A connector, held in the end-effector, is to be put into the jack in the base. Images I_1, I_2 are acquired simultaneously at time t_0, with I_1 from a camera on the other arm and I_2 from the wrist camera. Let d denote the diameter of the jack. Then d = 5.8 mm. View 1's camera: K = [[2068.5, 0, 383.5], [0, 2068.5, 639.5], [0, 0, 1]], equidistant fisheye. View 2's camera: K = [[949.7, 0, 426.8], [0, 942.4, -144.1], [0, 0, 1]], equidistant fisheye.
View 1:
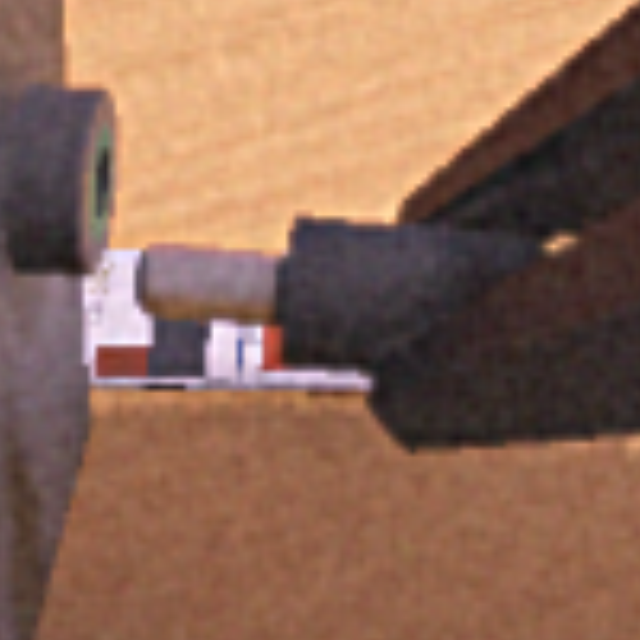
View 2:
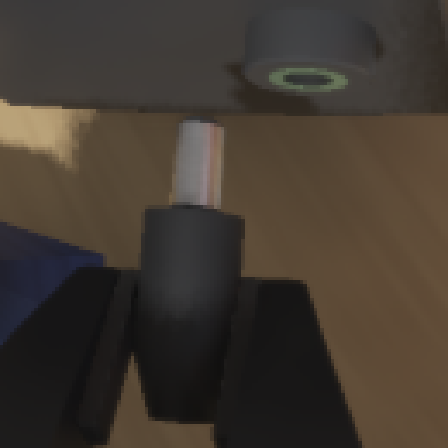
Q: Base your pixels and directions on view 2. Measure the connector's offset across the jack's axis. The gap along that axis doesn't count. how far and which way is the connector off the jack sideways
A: 12 mm left
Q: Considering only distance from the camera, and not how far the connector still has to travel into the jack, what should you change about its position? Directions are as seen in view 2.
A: Move it closer to the camera
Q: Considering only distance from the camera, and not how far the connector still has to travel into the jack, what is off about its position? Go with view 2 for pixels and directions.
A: It is too far from the camera
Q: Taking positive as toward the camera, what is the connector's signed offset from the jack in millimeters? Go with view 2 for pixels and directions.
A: -3 mm
